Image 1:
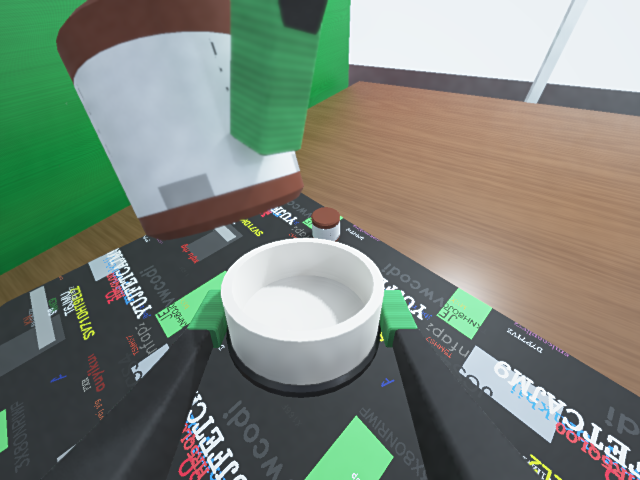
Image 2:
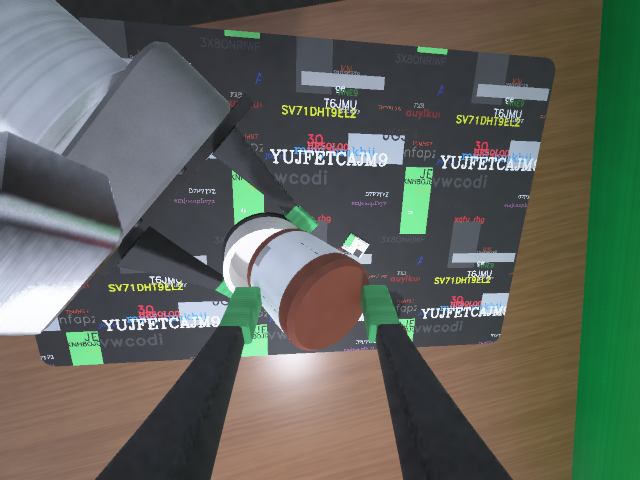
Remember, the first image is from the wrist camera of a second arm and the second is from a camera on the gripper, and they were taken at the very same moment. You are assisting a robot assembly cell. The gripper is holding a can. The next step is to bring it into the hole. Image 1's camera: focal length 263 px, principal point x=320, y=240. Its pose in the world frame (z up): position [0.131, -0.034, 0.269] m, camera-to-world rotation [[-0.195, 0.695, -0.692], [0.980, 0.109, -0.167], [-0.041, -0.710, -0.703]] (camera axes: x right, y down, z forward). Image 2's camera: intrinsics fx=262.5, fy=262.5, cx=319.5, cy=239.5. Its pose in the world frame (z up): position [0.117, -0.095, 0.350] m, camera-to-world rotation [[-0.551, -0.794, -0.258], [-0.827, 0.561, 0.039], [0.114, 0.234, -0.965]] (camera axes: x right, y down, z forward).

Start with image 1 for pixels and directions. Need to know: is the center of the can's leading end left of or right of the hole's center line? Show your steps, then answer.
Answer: Leading end at x=233, y=214, hole at x=303, y=276
Gap along the axis ≈ 27.9 mm
Pushed straight in, it lands at x=246, y=295
Its miss has a component of 58.4 px left
Scale that way ≈ 3.06 px/mm
Offset = 58.4 / 3.06 = 19.1 mm
=> left
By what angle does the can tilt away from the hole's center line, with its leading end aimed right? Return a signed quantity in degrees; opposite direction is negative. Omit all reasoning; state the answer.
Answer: +13
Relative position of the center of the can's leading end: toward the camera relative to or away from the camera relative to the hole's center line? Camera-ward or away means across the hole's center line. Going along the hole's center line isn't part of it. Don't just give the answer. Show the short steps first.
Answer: Image 1: leading end at x=233, y=214, hole at x=303, y=276
Image 2: leading end at x=284, y=265, hole at x=270, y=269
Let g be the gap along the axis, d the offset away from image 1's camera, and s the offset to the right in image 1
s ≈ -19.1 mm
In image 1 it looks 16.6 mm out along the axis: 0.8 g + 0.6 d + 0.08 s = 16.6
In image 2 it looks 7.0 mm across the axis (right is positive): 0.77 d - 0.64 s = 7.0
Solving: g = 27.7 mm, d = -6.8 mm
=> toward
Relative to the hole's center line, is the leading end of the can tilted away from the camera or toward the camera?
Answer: toward
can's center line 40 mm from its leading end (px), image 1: x=169, y=42
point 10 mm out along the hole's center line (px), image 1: x=303, y=251
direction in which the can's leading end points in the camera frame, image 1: [0.27, 0.92, 0.27]
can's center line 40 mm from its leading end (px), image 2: x=335, y=308
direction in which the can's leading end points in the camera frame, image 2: [-0.58, -0.34, 0.74]
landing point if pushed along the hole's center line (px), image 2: x=277, y=240
